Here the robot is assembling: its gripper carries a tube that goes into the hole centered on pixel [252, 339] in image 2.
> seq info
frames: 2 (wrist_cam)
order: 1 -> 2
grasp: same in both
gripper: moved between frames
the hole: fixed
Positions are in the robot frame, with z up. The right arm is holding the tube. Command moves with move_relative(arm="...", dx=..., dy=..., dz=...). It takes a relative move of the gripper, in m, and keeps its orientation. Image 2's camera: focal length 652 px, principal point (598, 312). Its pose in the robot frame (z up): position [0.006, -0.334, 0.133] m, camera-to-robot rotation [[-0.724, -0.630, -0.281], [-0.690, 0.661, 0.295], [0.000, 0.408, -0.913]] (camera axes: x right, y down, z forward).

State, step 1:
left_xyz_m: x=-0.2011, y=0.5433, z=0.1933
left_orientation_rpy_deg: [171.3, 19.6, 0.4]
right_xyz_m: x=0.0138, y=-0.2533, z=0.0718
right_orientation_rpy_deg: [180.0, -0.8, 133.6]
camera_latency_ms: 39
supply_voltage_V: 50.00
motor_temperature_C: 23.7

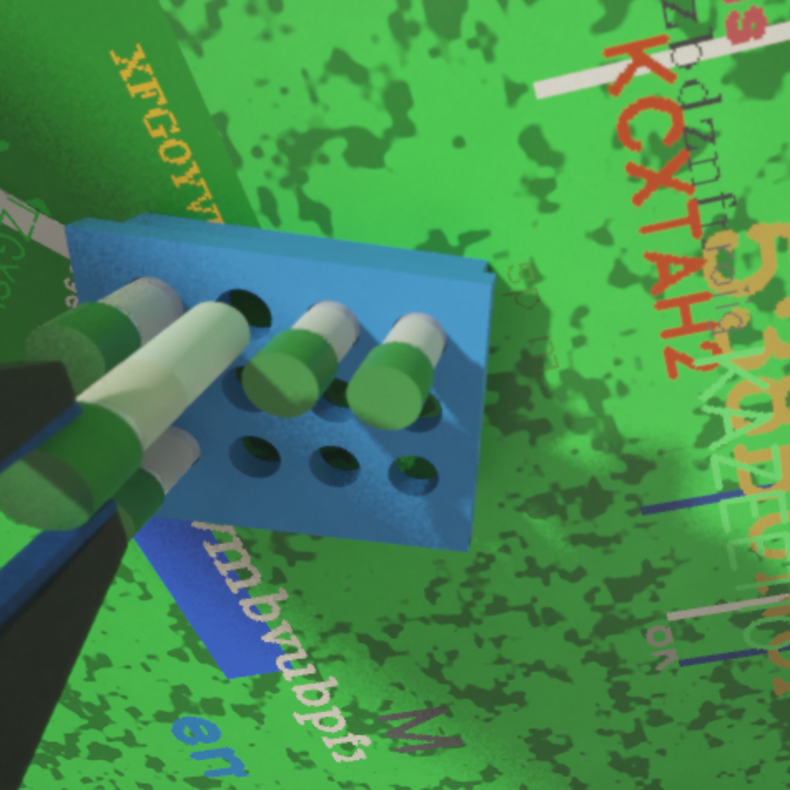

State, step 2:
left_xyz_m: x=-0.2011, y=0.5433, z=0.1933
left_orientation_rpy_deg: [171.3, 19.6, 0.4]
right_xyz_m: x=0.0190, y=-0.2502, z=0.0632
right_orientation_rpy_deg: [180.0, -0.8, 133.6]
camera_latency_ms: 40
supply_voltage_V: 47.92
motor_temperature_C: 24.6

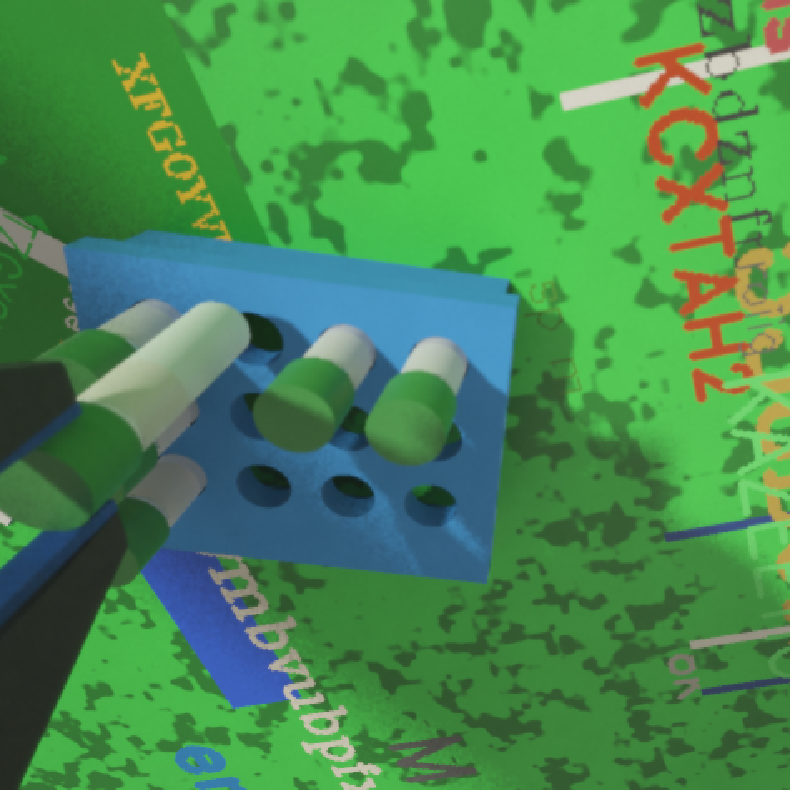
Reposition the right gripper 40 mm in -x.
move_relative(arm="right", dx=-0.0400, dy=0.0000, dz=0.0000)
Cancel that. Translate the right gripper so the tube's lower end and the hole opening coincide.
move_relative(arm="right", dx=-0.0047, dy=0.0044, dz=-0.0080)
